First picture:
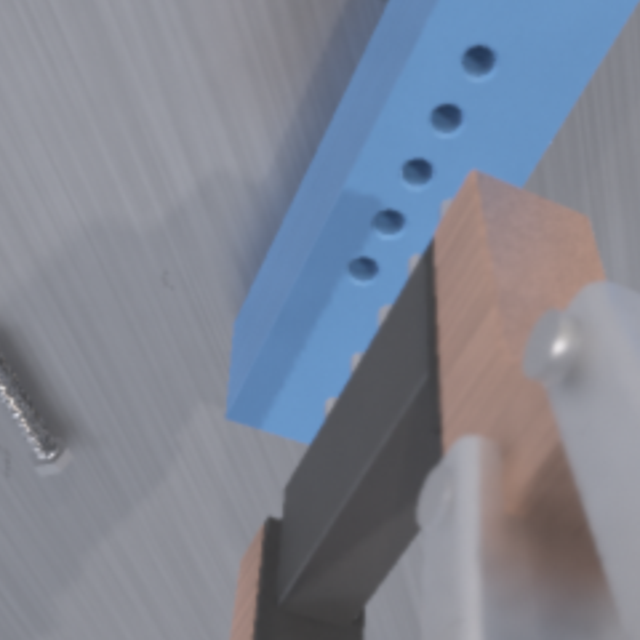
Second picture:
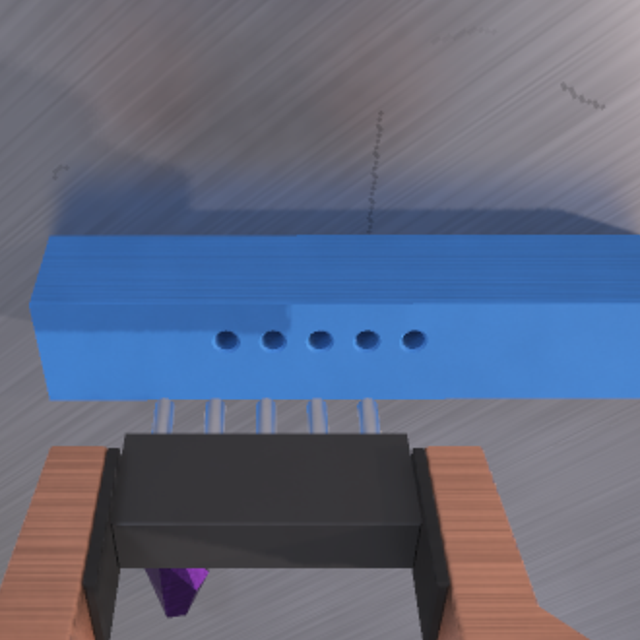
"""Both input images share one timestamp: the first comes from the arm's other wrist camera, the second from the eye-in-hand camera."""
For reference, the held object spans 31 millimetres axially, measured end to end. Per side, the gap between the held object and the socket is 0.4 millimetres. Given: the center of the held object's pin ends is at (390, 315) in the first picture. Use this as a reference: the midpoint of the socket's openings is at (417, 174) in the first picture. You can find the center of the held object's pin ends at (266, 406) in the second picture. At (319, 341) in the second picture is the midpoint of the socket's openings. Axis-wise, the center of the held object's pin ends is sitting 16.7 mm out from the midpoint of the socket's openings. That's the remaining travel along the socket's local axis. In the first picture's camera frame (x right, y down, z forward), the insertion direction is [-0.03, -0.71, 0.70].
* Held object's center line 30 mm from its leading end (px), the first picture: (390, 500)
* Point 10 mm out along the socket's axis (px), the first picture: (421, 221)
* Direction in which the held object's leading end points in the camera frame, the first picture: [0.00, -0.71, 0.71]
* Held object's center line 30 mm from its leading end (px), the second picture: (266, 544)
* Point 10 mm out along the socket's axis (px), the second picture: (322, 378)
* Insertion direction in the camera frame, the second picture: [-0.01, -0.73, 0.68]
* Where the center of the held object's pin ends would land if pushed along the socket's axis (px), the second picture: (265, 342)
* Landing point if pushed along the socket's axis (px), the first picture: (386, 232)
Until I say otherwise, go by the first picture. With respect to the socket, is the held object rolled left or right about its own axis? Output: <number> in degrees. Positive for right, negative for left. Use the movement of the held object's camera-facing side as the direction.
0
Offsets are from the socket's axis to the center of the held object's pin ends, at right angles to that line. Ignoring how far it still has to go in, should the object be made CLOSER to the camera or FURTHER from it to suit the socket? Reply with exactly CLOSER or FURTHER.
CLOSER
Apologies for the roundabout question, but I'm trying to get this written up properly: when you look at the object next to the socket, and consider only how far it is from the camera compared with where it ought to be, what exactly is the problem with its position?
It's too far from the camera
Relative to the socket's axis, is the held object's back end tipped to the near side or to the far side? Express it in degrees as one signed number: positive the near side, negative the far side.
1
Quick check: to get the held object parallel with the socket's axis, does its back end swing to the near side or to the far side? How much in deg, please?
Far side, 1°
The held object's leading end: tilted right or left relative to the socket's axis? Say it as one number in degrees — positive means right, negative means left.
2
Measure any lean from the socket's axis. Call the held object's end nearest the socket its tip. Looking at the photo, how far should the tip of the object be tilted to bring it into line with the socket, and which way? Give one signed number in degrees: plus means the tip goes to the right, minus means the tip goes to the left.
-2°
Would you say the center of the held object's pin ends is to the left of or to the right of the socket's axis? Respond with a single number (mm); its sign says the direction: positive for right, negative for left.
-4.4
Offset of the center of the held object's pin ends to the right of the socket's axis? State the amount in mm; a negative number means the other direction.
-4.4
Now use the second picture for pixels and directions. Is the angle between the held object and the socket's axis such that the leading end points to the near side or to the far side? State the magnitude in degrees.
Far side, 2°
